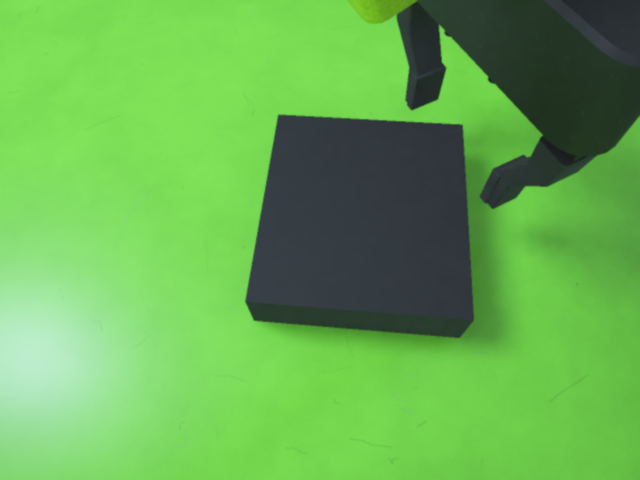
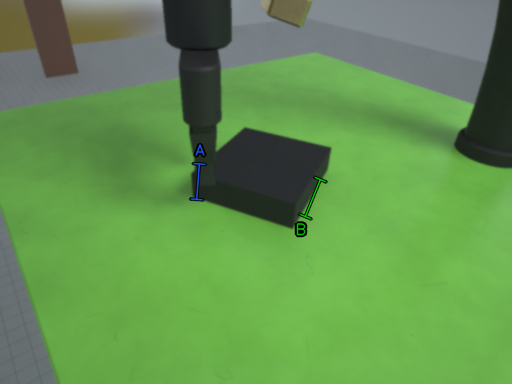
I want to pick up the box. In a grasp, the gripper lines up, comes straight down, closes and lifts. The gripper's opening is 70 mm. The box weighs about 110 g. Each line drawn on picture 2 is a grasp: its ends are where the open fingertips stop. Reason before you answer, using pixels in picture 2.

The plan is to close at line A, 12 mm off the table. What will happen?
Open fingertips: [199, 164] and [196, 199]
Way in: clear.
The fingers overlap it by 19 mm from their tips.
They meet a corner or a slope.
That's too steep for friction to hold.
Answer: It slips out as the fingers close.
